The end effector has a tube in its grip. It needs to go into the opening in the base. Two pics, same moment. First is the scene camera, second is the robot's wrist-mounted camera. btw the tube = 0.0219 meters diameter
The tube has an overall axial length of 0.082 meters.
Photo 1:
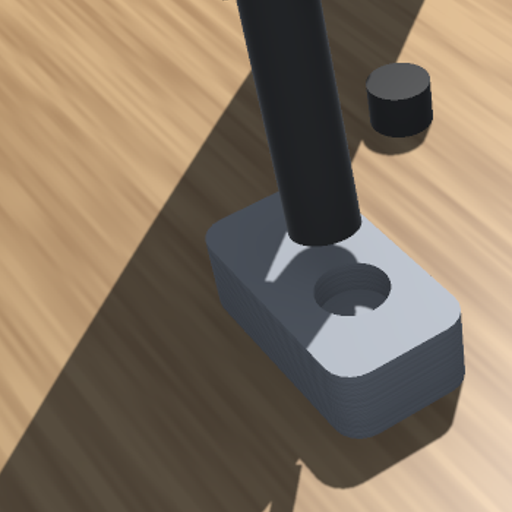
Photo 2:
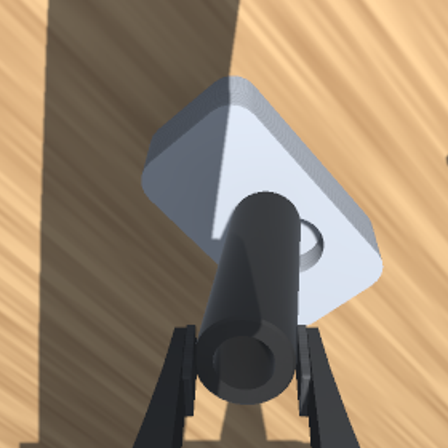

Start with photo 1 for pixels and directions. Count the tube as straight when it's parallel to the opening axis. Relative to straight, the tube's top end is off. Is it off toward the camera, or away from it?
away

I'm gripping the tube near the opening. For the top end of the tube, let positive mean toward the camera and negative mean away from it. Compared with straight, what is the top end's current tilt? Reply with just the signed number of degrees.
-11
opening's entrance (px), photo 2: [290, 246]

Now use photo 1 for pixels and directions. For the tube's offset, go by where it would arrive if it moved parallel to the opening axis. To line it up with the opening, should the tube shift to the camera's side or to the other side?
the camera's side

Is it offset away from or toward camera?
Away
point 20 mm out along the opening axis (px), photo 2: [293, 280]
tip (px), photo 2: [265, 224]
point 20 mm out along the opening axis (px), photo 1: [344, 236]
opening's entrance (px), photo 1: [352, 288]
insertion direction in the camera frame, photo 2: [0.00, -0.56, 0.83]
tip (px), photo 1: [324, 226]
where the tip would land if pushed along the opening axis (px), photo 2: [265, 207]
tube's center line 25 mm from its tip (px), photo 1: [309, 150]

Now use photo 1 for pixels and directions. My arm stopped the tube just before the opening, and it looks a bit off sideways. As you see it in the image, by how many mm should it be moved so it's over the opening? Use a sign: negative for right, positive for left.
-5.1 mm

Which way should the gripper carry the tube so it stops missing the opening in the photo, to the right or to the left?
It should carry it to the right.
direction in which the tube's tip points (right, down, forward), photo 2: [0.08, -0.41, 0.91]
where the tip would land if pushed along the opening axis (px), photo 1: [329, 254]
